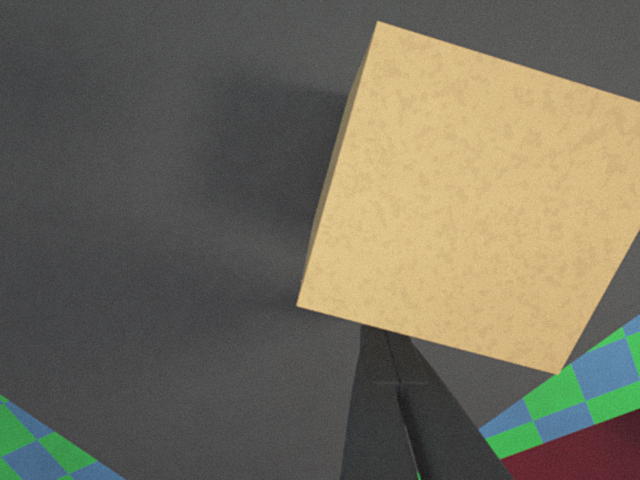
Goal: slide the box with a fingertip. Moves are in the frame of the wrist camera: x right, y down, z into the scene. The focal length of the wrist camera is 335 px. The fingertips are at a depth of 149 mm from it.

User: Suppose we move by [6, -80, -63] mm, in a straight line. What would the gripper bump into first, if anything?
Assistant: The box
